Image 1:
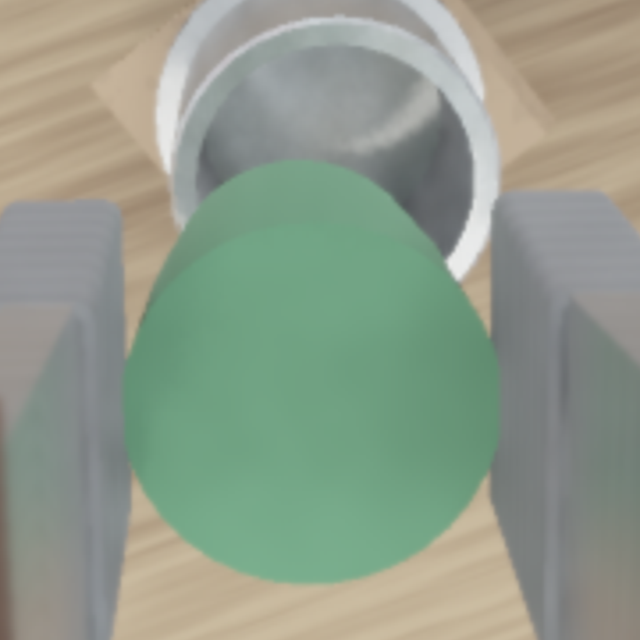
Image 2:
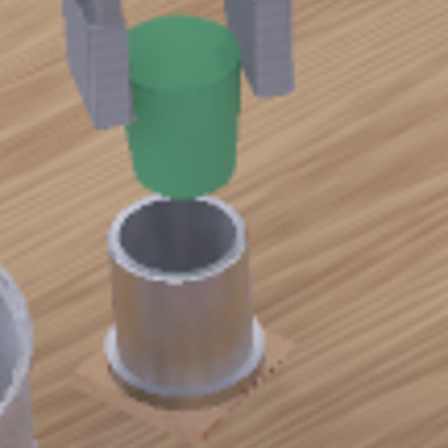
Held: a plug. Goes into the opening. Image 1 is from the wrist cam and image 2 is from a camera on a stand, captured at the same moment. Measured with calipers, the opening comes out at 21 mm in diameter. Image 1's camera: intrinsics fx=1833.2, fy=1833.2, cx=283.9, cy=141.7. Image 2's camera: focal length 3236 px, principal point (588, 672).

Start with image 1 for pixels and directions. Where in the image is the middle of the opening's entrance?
(335, 183)
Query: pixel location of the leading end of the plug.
(298, 286)
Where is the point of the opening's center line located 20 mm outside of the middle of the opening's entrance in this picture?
(351, 254)
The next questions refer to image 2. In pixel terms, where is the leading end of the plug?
(184, 166)
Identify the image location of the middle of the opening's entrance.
(177, 234)
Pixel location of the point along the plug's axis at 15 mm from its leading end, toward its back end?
(180, 97)
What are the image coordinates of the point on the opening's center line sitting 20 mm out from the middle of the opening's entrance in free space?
(171, 143)
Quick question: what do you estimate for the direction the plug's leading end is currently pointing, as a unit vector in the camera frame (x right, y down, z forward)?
[-0.04, 0.69, 0.72]
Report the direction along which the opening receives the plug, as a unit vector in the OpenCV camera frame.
[-0.04, 0.69, 0.72]
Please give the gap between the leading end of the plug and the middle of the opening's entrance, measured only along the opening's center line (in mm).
11 mm
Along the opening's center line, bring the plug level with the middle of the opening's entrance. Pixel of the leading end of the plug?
(187, 214)
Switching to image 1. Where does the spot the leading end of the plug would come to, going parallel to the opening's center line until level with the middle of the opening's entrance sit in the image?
(294, 245)
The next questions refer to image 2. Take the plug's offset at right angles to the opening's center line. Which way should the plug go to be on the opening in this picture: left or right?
left
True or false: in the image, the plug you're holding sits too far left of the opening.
False
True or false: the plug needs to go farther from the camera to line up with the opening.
False
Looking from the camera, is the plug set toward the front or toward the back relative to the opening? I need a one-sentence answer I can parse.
It is set toward the back.
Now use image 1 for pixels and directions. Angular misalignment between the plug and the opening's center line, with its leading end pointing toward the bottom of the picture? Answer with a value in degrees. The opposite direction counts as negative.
0.0
